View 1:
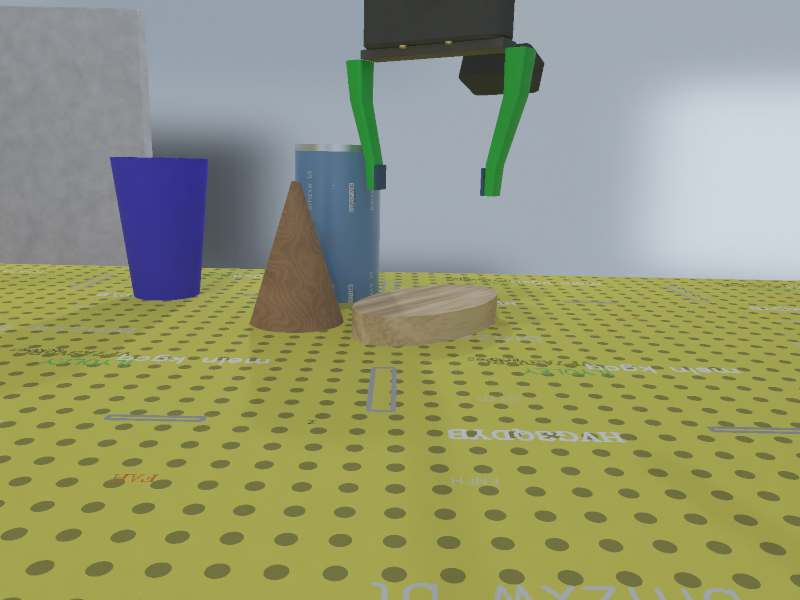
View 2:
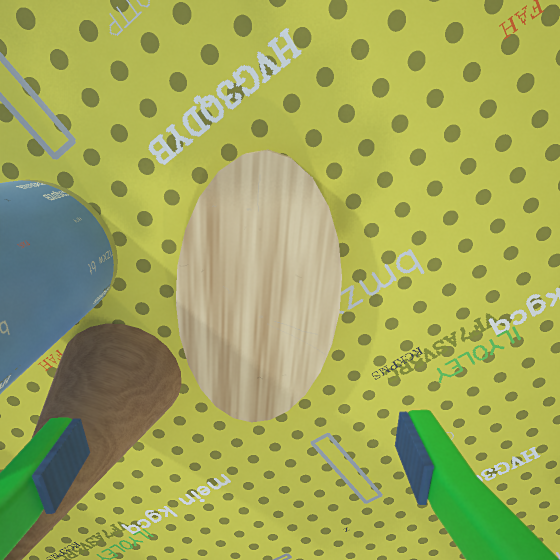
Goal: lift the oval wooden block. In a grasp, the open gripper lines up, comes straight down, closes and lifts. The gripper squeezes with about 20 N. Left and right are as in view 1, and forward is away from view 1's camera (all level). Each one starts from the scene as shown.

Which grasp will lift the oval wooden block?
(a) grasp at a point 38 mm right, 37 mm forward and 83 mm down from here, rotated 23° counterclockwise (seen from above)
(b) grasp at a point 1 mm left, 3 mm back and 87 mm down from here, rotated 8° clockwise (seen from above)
(b)

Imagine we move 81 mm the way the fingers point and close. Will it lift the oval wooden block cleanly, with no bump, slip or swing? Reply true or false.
true

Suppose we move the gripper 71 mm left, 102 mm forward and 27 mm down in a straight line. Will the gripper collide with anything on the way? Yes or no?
Yes

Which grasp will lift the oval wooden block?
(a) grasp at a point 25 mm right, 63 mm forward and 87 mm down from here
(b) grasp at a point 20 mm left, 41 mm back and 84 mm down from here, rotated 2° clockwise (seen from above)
(b)

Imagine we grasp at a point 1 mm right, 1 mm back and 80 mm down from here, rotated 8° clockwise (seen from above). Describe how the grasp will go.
It's held firmly, and lifts cleanly.

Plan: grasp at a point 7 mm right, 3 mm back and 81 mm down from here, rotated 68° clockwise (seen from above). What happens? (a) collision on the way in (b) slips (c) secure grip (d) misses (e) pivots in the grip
a

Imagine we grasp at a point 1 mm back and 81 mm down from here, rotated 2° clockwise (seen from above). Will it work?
Yes

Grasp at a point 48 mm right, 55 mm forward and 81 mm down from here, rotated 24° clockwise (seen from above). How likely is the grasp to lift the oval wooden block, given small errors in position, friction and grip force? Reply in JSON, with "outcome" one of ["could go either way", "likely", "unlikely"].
{"outcome": "unlikely"}

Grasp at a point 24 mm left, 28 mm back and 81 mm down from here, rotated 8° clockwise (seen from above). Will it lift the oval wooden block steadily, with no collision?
No

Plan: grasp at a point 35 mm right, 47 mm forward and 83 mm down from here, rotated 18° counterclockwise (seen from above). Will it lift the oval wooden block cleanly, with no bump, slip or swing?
No.

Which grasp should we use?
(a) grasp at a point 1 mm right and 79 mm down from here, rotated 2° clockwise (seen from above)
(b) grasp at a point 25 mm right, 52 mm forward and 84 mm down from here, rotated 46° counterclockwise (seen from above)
(a)

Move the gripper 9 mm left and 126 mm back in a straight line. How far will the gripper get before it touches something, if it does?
All the way
